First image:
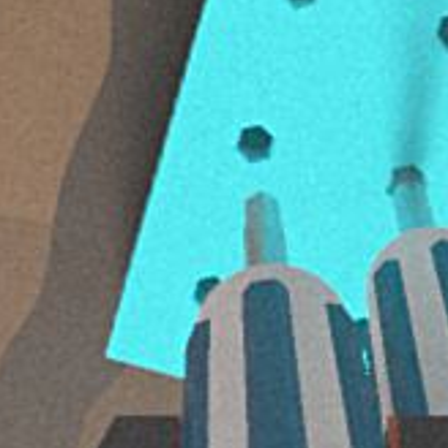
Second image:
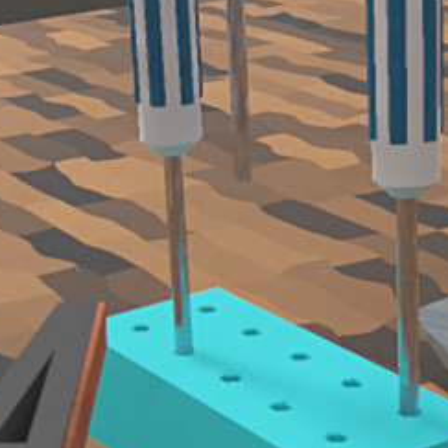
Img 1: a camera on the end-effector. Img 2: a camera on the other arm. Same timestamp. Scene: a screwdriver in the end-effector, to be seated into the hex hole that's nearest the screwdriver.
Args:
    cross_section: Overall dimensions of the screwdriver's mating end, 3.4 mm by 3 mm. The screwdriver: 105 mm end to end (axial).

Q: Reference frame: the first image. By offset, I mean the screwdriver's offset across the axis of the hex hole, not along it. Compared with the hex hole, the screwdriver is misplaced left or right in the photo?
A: Right

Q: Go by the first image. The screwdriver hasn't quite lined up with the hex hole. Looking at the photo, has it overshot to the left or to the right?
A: It has overshot to the right.

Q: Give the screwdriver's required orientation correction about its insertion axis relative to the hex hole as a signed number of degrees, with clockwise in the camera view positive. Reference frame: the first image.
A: 16°

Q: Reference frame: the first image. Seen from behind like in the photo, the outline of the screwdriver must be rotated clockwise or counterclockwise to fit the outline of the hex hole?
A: clockwise
